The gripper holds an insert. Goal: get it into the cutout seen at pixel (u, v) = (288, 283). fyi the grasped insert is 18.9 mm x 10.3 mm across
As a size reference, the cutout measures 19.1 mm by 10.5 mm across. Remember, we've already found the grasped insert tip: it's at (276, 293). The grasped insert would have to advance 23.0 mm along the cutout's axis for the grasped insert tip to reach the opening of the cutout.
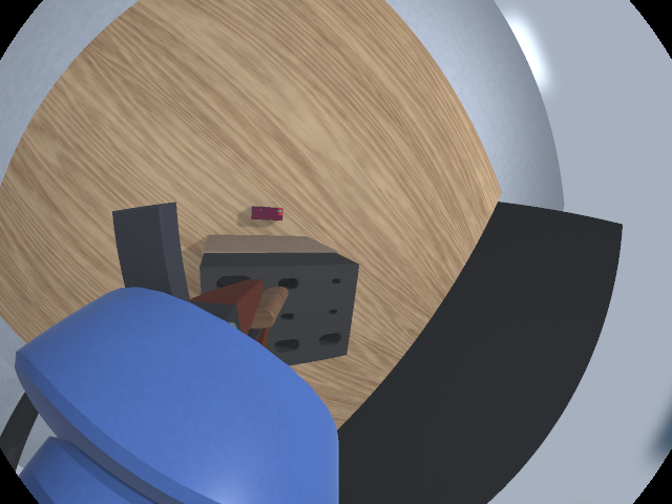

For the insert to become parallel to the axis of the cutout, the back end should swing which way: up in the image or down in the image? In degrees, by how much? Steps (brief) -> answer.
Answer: Tip at (276, 293)
50 mm back along its center line: (265, 306)
If it were straight, that would be at (295, 324)
The difference has a component of 19.6 px up in the image
At about 1.47 px/mm, that's 19.6 / 1.47 = 13.3 mm
Its back end leans asin(13.3 / 50) = 15° that way, so its tip points down in the image
So: 15° down
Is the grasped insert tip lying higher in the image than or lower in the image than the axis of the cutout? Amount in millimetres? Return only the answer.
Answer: 2.7 mm higher
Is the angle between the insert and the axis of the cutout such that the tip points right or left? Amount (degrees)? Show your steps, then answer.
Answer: Tip at (276, 293)
50 mm back along its center line: (265, 306)
If it were straight, that would be at (295, 324)
The difference has a component of 26.5 px left
At about 1.64 px/mm, that's 26.5 / 1.64 = 16.2 mm
Its back end leans asin(16.2 / 50) = 19° that way, so its tip points right
So: 19° right
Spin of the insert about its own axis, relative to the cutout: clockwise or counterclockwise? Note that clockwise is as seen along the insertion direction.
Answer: counterclockwise
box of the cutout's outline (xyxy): [278, 278, 298, 289]
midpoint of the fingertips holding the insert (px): (260, 304)
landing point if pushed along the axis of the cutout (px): (270, 283)
